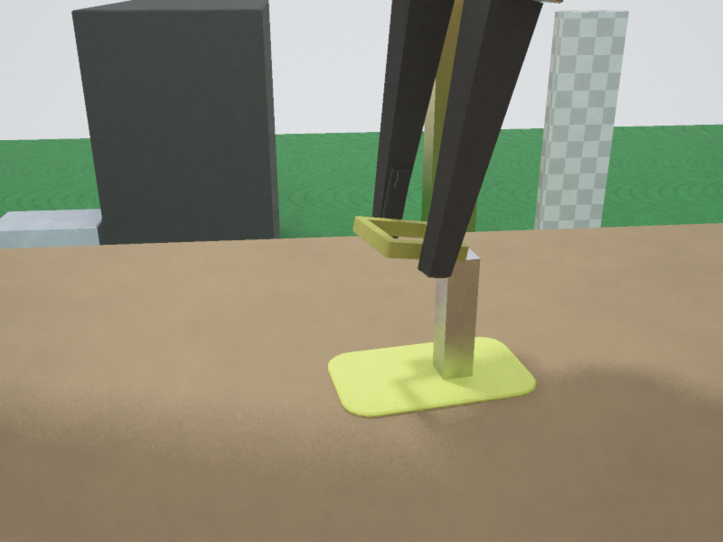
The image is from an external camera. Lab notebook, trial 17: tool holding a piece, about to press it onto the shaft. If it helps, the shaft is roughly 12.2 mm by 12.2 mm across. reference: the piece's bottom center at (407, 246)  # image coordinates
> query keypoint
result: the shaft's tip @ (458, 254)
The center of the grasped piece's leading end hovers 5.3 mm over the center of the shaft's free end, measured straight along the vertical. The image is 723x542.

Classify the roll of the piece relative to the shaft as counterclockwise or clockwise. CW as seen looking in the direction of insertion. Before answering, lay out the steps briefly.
Across its bottom, its midline runs from (367, 243) to (445, 248)
Matched to the shaft, that would run from (365, 241) to (448, 250)
So it's rolled about 8° counterclockwise
Answer: Counterclockwise
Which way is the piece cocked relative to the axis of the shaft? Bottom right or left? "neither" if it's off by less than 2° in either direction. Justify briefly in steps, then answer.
Bottom at (407, 246)
10 mm back along its center line: (413, 219)
If it were straight, that would be at (408, 219)
The difference has a component of 4.6 px right
At about 2.82 px/mm, that's 4.6 / 2.82 = 1.6 mm
Its upper end leans asin(1.6 / 10) = 9° that way, so its bottom points left
Answer: Left
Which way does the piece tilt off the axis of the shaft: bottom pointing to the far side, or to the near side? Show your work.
Bottom at (407, 246)
10 mm back along its center line: (413, 219)
If it were straight, that would be at (408, 219)
The difference has a component of 1.0 px to the far side
At about 0.89 px/mm, that's 1.0 / 0.89 = 1.1 mm
Its upper end leans asin(1.1 / 10) = 6° that way, so its bottom points to the near side
Answer: Near side
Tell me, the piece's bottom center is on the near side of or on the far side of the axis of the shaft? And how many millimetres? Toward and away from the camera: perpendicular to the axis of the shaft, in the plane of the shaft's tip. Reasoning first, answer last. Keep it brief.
Bottom at (407, 246), shaft at (458, 254)
Gap along the axis ≈ 5.3 mm
Pushed straight on, it lands at (407, 259)
Its miss has a component of 7.4 px to the near side
Scale that way ≈ 0.99 px/mm
Offset = 7.4 / 0.99 = 7.5 mm
Answer: 7.5 mm to the near side
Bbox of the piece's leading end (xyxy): [351, 230, 467, 262]
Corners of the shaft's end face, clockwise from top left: (437, 249), (467, 247), (480, 258), (448, 261)
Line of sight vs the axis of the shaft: 69°
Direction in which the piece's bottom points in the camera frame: [-0.17, 0.94, 0.29]
